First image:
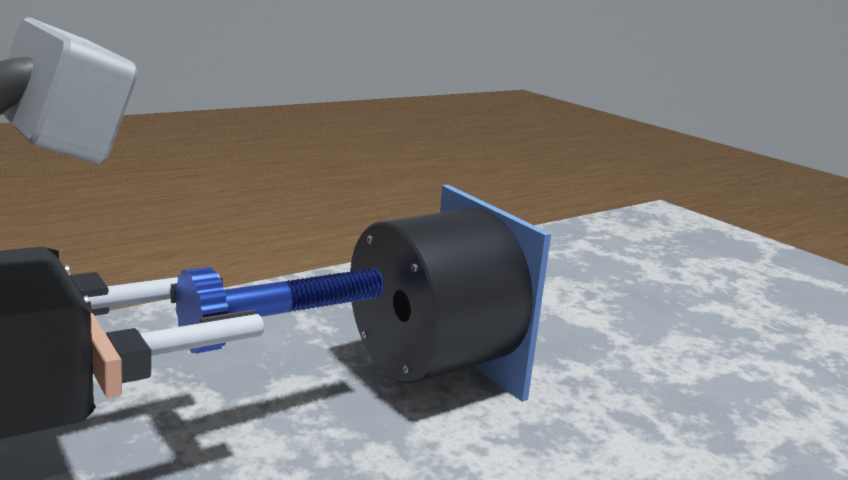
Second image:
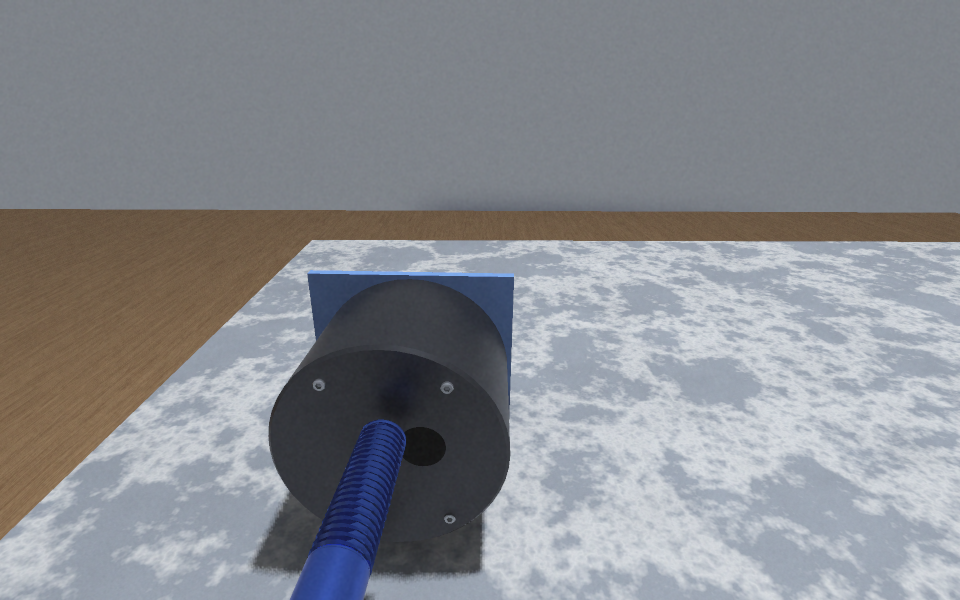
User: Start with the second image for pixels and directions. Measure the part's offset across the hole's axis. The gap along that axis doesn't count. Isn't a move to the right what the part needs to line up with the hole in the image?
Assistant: Yes
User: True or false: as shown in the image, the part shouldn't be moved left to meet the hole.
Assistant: True
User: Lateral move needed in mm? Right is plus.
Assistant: 13 mm
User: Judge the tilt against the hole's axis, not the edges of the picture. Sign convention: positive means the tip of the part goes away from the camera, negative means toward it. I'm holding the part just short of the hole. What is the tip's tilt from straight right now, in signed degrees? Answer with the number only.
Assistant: 2
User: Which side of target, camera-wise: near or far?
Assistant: Near.
